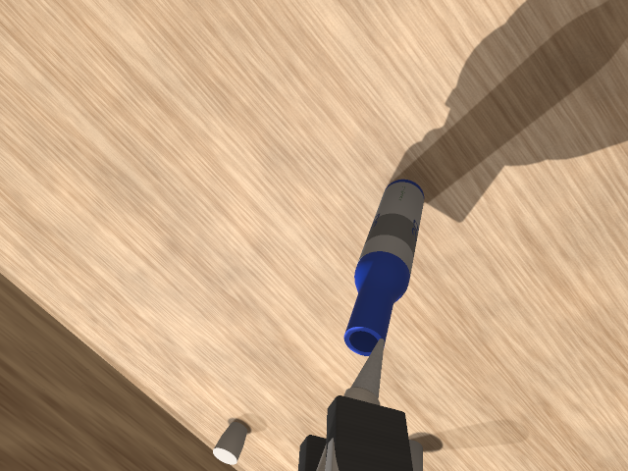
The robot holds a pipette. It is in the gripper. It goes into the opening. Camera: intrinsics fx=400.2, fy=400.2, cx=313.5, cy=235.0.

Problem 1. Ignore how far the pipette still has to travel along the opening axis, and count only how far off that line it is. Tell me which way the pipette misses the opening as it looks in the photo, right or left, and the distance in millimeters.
Right, 5.9 millimeters
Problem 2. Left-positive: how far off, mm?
-5.9 mm
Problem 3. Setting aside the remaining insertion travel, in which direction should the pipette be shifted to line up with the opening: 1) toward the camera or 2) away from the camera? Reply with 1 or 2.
2
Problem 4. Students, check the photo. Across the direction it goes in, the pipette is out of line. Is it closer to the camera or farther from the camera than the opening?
Closer
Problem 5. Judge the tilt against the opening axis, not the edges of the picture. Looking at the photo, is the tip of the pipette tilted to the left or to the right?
To the right.
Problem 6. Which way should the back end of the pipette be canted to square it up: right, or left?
It should be canted right.
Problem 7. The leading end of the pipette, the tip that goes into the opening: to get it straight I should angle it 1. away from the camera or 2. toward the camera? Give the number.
1
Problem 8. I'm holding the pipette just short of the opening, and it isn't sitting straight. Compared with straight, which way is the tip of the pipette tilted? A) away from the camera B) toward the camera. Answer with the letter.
B
